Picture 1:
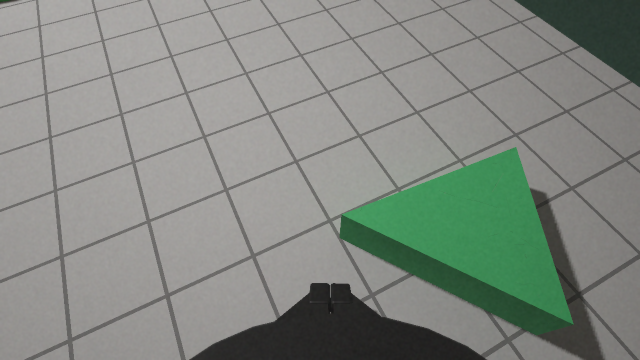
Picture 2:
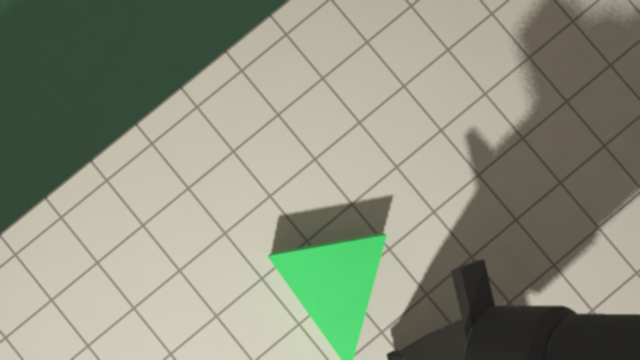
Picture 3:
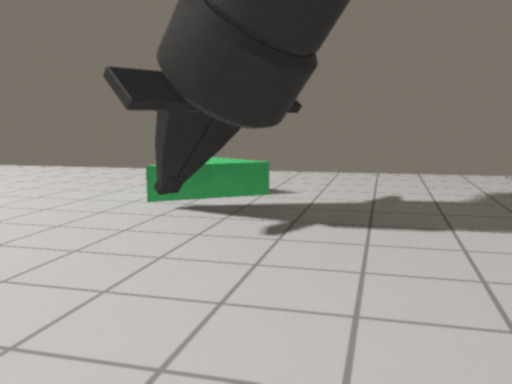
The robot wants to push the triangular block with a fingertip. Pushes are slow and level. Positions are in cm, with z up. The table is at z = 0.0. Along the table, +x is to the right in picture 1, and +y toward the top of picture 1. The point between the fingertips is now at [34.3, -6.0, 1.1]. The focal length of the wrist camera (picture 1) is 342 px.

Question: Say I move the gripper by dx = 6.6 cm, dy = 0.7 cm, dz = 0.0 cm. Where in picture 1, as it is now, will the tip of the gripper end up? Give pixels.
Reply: [499, 273]

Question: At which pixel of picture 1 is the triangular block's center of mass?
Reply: [463, 232]

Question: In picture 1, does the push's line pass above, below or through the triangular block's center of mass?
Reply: Below it

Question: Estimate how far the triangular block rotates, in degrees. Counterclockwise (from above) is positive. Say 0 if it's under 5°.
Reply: 21

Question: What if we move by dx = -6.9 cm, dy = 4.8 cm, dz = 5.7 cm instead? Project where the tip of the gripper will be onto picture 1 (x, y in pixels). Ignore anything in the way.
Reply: [113, 94]

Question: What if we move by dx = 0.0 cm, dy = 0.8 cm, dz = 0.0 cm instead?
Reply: [329, 270]
